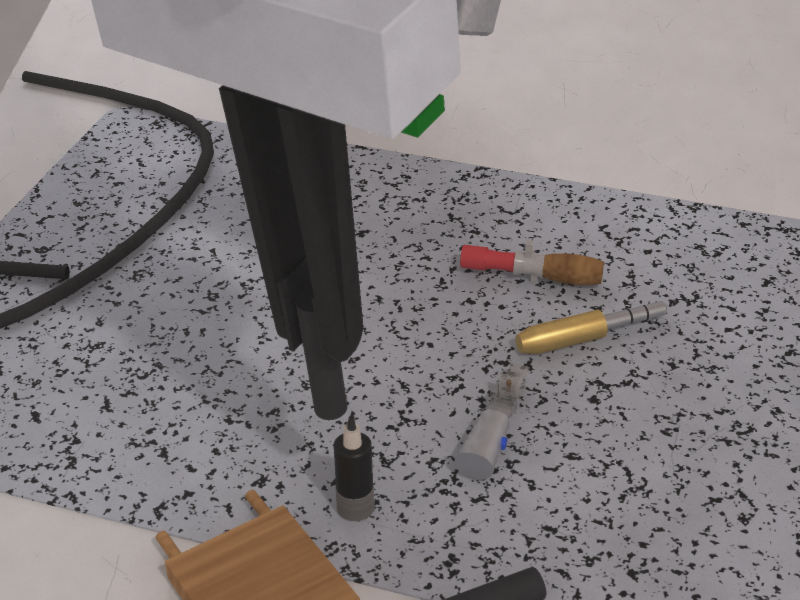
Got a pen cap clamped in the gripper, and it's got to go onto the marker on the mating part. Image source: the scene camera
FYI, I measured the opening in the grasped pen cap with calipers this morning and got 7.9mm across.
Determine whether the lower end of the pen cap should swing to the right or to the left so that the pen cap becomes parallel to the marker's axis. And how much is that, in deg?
4.0 degrees left

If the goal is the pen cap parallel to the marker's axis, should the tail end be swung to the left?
no

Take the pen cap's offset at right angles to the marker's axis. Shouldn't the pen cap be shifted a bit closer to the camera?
Yes

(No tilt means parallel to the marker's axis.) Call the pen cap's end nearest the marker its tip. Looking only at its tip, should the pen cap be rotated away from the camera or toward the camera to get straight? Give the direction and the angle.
Toward the camera, 4.5°

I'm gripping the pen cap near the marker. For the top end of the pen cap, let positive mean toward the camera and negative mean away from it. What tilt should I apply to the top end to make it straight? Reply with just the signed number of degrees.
-4.5

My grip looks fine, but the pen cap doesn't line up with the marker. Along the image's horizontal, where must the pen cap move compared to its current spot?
To the right of it.

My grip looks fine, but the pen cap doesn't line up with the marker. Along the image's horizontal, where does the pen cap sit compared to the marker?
To the left of it.

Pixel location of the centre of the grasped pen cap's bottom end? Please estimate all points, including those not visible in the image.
x=331, y=408

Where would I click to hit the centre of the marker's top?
x=351, y=417

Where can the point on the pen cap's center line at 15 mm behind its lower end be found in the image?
x=326, y=378

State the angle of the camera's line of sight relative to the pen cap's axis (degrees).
43.5

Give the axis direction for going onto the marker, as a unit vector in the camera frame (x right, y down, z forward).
[0.01, 0.79, 0.61]

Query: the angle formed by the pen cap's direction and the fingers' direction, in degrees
0.0

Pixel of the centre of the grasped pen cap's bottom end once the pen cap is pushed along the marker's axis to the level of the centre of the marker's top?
x=331, y=409

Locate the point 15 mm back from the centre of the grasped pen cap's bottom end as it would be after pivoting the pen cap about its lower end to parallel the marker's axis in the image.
x=329, y=376
